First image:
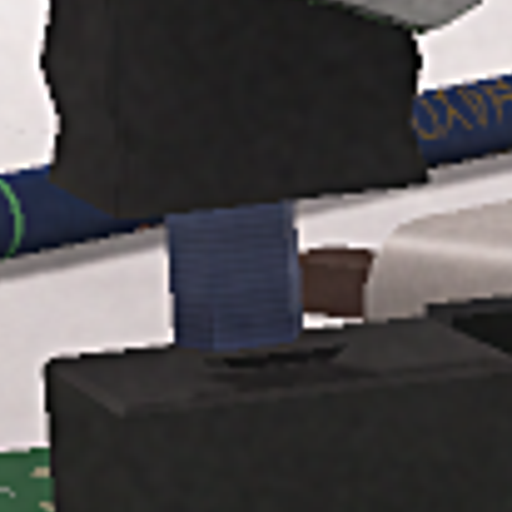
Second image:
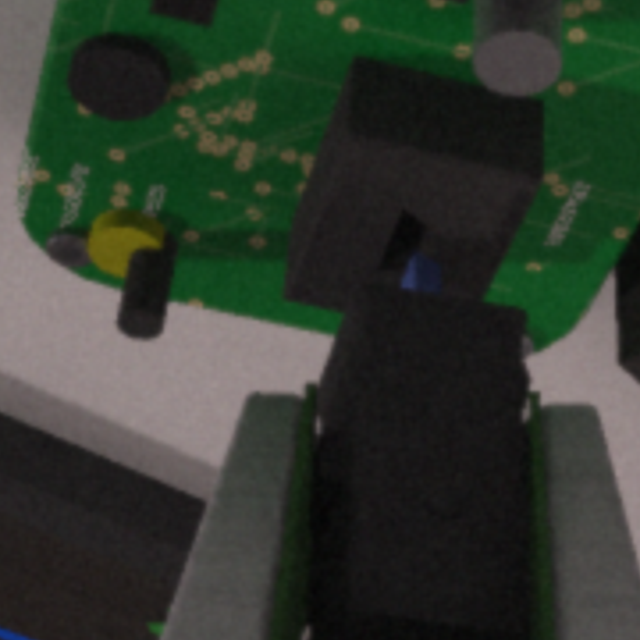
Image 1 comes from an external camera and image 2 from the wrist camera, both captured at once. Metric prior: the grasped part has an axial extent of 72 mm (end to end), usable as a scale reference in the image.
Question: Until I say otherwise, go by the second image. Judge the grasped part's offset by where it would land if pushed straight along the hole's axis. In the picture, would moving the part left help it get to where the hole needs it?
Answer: Yes

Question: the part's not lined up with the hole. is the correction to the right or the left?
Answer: to the left

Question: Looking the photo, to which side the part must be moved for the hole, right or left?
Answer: Left

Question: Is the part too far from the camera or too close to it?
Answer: Too far from the camera, by 2 mm.

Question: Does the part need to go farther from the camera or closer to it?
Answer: Closer to the camera, by 2 mm.

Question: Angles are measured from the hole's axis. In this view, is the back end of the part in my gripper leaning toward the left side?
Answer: No

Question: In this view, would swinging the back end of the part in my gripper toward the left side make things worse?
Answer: No

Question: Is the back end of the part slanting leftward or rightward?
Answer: It slants rightward.
